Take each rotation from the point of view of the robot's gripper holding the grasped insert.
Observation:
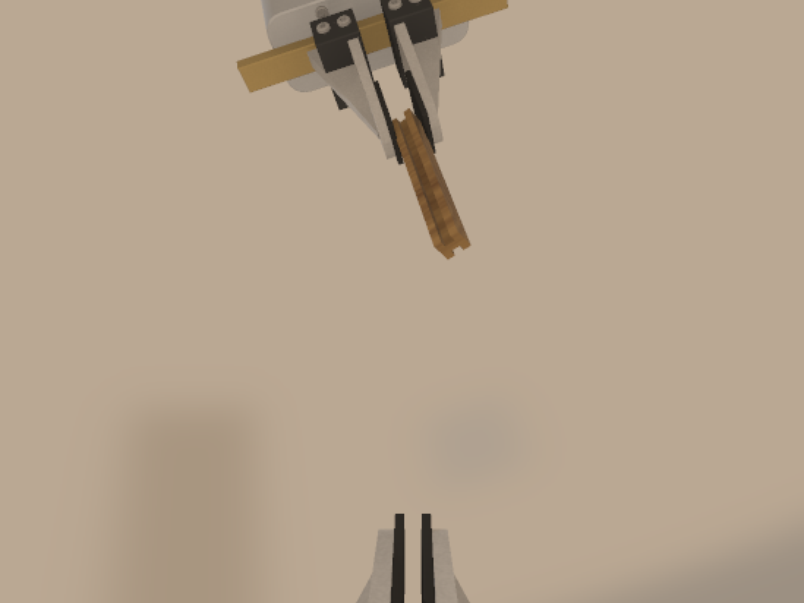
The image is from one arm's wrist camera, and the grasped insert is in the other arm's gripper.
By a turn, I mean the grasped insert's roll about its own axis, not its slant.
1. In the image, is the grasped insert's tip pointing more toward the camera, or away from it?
toward
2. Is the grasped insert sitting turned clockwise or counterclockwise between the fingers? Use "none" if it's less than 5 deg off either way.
clockwise
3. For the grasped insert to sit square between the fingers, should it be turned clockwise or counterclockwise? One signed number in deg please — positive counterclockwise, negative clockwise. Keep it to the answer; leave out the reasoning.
22
